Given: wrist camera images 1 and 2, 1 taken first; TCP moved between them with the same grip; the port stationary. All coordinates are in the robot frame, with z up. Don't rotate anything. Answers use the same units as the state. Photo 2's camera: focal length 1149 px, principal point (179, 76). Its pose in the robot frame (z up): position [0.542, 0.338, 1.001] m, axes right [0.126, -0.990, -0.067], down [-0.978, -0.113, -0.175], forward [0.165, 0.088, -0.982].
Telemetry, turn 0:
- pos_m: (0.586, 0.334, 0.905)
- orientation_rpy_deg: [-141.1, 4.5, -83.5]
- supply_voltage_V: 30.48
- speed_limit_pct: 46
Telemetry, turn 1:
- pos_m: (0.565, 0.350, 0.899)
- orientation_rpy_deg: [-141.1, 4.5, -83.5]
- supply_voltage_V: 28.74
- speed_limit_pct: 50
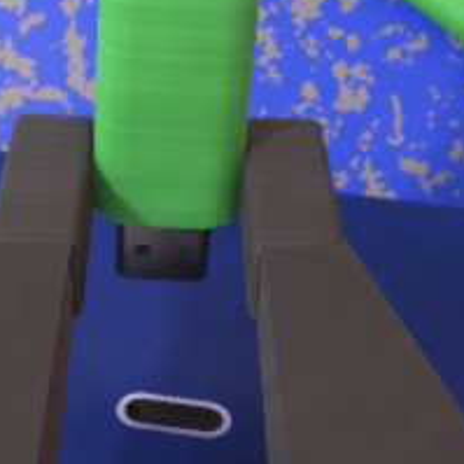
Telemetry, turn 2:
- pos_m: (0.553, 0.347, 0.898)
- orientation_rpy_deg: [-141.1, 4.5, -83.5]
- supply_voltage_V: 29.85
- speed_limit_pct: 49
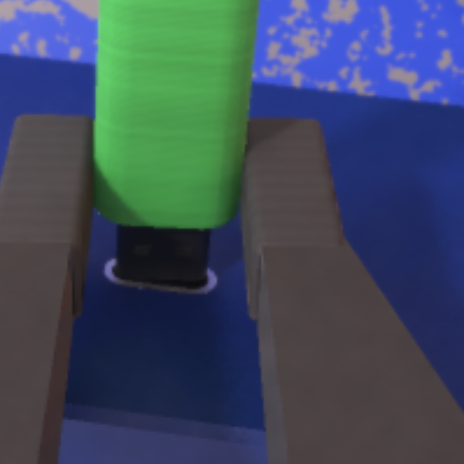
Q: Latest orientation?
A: [-141.1, 4.5, -83.5]
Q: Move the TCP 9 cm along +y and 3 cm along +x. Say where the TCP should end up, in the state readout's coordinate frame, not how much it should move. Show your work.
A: Now at (0.553, 0.347, 0.898)
Move by (0.030, 0.090, 0.000)
x: 0.553 + 0.030 = 0.583
y: 0.347 + 0.090 = 0.437
z: 0.898 + 0.000 = 0.898
So: (0.583, 0.437, 0.898)
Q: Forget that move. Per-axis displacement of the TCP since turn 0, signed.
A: (-0.033, 0.013, -0.007)
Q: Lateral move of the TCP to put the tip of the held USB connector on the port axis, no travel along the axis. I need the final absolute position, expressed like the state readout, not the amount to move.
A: (0.553, 0.347, 0.898)
